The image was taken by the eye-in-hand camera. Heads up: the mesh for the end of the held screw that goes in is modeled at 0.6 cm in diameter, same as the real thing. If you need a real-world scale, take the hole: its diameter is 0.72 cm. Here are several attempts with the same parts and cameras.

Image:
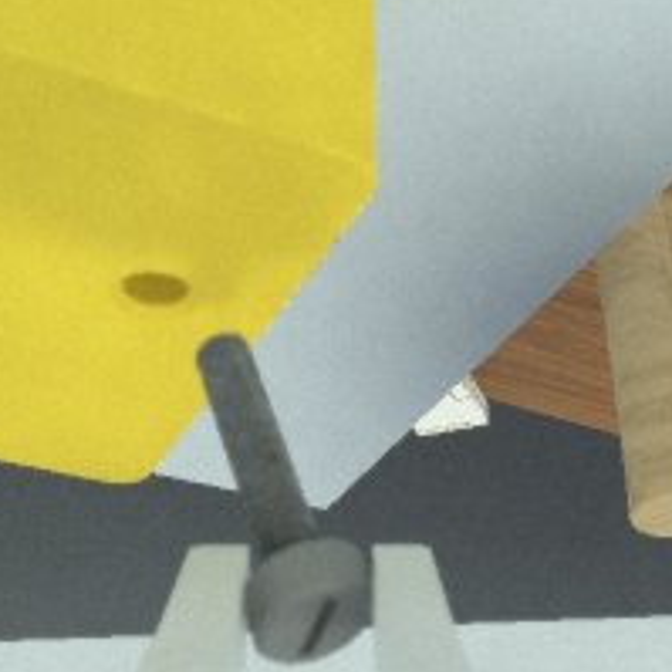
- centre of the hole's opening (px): (154, 297)

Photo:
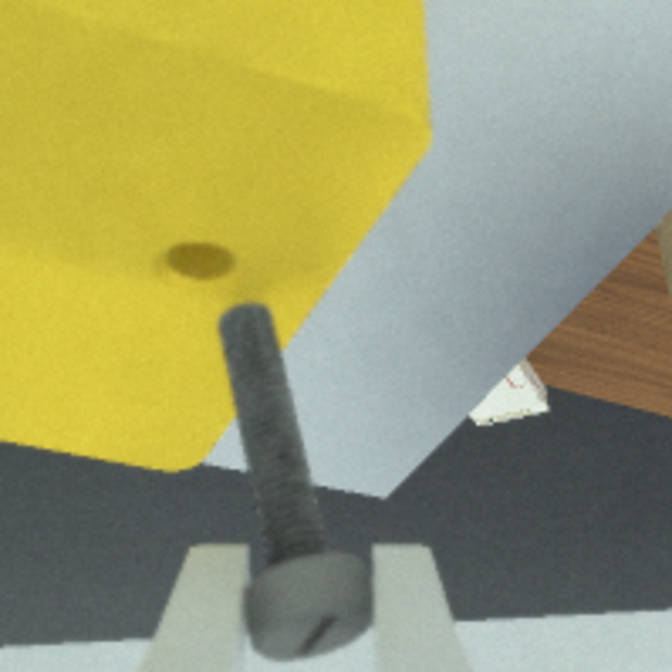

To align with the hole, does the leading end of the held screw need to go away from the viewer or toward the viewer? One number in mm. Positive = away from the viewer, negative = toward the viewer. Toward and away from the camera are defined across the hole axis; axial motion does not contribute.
-3.1
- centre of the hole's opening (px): (199, 270)

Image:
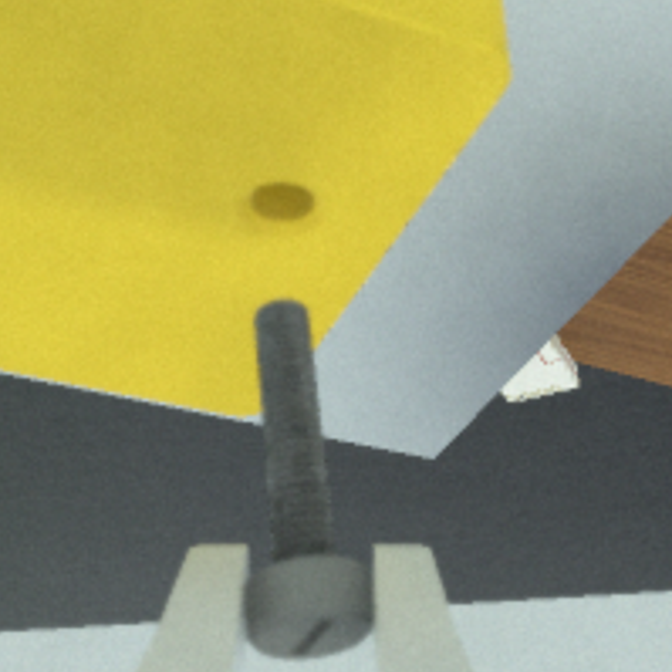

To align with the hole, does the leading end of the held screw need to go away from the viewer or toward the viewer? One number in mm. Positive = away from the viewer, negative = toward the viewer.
-3.9
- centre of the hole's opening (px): (282, 211)
